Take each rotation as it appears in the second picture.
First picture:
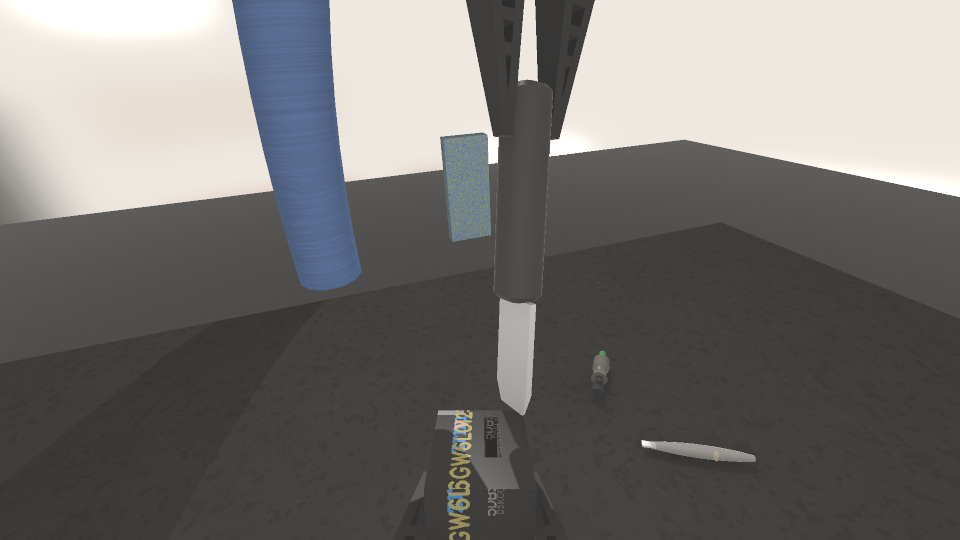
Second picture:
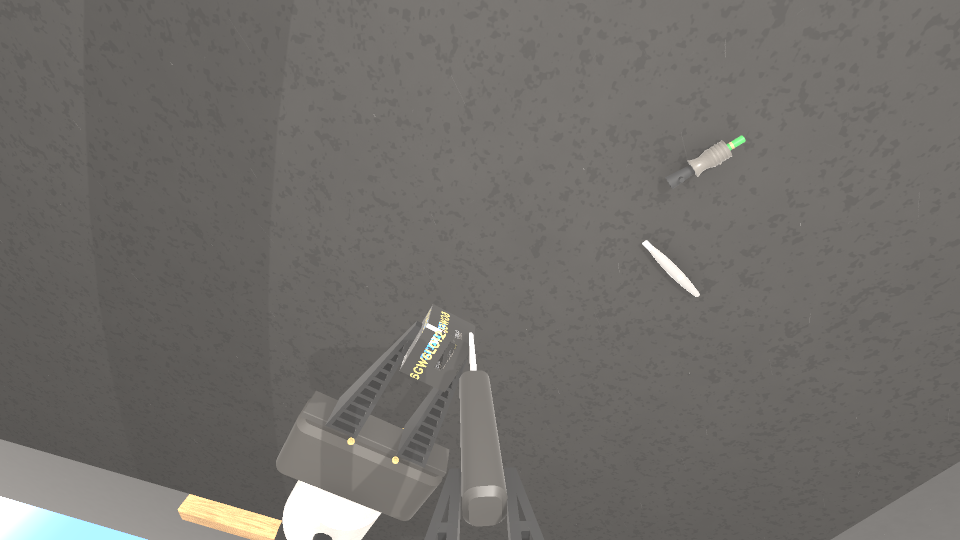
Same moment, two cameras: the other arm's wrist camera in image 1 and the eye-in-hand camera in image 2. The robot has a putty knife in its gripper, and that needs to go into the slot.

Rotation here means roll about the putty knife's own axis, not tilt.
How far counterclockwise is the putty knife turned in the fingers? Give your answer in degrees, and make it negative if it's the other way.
0
